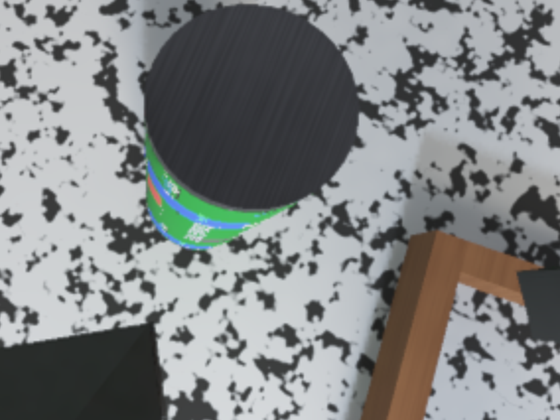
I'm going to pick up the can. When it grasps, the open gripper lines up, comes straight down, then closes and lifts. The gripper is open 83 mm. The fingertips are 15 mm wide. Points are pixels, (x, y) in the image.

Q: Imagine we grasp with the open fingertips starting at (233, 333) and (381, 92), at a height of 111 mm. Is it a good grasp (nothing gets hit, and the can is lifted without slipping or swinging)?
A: No
